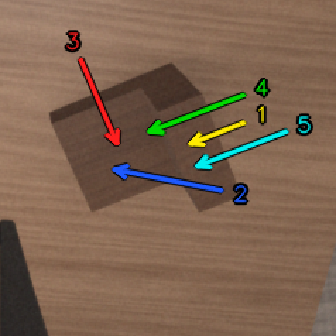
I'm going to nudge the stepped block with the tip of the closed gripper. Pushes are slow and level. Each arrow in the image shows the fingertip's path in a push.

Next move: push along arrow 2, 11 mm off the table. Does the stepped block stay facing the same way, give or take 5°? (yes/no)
no
